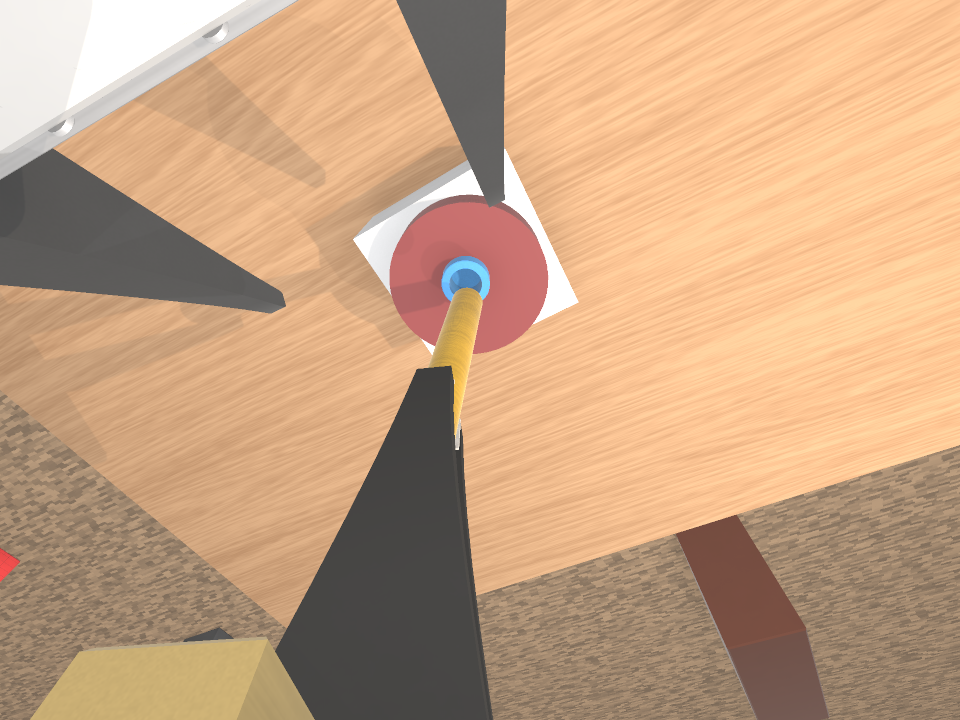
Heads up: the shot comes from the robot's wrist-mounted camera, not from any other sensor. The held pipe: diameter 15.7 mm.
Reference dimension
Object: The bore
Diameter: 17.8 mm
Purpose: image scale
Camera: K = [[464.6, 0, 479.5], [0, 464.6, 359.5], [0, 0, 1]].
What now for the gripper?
Tilt the held pipe's rear end 5 degrees right, pivoting on its leading end. Shift the held pipe 1.5 mm left and 3.4 mm closer to the camera. Then push it straight in.

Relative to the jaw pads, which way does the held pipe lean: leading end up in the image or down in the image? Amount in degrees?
0 degrees
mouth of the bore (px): (465, 284)
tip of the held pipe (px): (467, 302)
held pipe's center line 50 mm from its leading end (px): (454, 348)
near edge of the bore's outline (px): (466, 268)
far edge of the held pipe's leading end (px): (466, 316)
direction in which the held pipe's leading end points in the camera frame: [0.08, -0.50, 0.86]
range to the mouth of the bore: 25.4 cm
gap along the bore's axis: 16.4 mm
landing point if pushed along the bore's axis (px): (467, 290)
